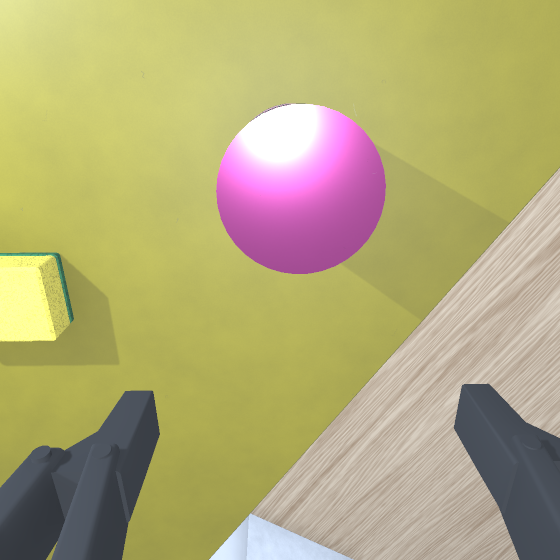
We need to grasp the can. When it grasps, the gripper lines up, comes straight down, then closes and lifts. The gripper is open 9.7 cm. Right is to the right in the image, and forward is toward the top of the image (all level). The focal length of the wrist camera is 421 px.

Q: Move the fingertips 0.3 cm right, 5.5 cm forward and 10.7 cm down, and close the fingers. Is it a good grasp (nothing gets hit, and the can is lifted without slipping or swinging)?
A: Yes

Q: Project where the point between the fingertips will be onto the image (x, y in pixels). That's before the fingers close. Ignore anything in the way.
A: [299, 180]
